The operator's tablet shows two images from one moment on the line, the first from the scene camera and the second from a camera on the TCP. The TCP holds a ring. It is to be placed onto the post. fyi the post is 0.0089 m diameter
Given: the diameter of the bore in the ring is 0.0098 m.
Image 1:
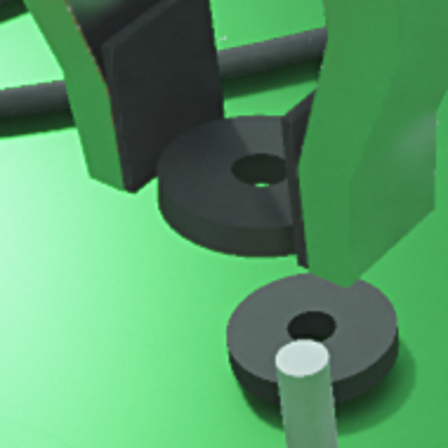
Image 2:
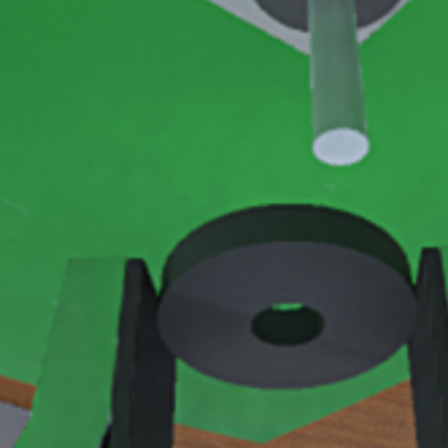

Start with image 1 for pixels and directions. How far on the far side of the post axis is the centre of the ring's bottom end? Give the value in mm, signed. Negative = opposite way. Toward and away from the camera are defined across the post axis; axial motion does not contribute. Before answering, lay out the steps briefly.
Image 1: leading end at (261, 200), post at (302, 358)
Image 2: leading end at (286, 287), post at (341, 147)
Let g be the gap along the axis, d the offset away from image 1's camera, and s the offset to the right in image 1
s ≈ -3.6 mm
In image 1 it looks 26.7 mm out along the axis: 0.75 g + 0.67 d = 26.7
In image 2 it looks 18.1 mm out along the axis: 0.77 g - 0.49 d - 0.41 s = 18.1
Solving: g = 27.4 mm, d = 9.2 mm
Answer: 9.2

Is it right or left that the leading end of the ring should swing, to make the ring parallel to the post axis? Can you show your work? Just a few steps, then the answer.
Leading end at (261, 200)
10 mm back along its center line: (261, 150)
If it were straight, that would be at (255, 153)
The difference has a component of 6.6 px right
At about 6.2 px/mm, that's 6.6 / 6.2 = 1.1 mm
Its back end leans asin(1.1 / 10) = 6° that way, so its leading end points left
Answer: right

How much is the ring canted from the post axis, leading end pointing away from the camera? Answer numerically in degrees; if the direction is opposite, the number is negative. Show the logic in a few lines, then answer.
Leading end at (261, 200)
10 mm back along its center line: (261, 150)
If it were straight, that would be at (255, 153)
The difference has a component of 2.8 px away from the camera
At about 3.73 px/mm, that's 2.8 / 3.73 = 0.8 mm
Its back end leans asin(0.8 / 10) = 5° that way, so its leading end points towards the camera
Answer: -5

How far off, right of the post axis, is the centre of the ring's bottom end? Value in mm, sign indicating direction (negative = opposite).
-3.6
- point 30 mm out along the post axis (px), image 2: (352, 315)
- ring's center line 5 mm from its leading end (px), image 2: (287, 318)
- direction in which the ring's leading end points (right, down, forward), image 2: [-0.08, -0.73, 0.68]
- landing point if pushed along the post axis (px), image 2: (284, 131)
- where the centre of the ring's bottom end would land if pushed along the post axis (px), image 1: (276, 325)

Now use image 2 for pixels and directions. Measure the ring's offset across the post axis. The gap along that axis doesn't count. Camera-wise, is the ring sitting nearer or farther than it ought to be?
nearer

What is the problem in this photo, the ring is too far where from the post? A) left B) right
A

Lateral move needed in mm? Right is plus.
8.8 mm
